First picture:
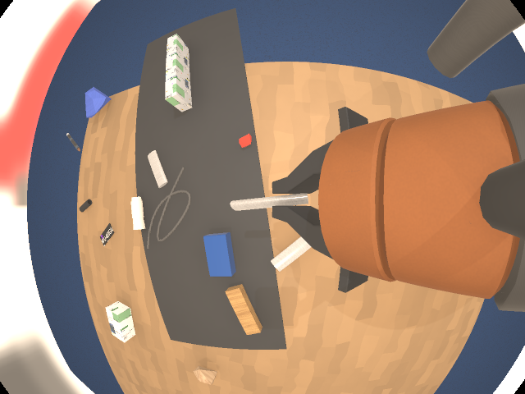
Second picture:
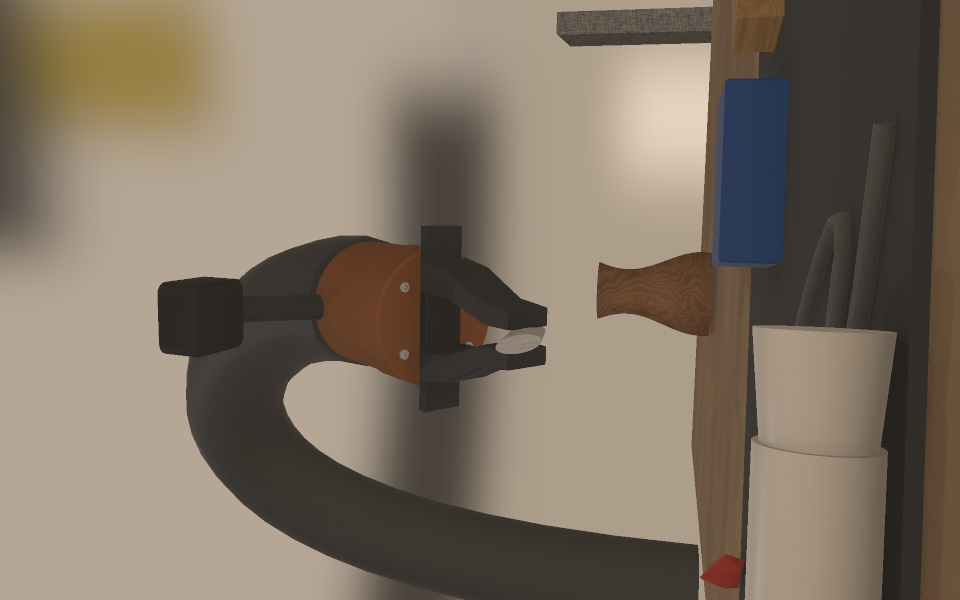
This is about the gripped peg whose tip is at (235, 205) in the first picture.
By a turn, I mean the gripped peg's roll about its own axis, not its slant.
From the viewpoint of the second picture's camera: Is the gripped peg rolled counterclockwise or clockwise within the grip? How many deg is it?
12° counterclockwise
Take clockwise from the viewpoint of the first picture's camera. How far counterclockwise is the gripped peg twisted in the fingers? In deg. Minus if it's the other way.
-12
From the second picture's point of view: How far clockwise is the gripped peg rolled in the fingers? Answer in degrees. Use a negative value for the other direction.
-12
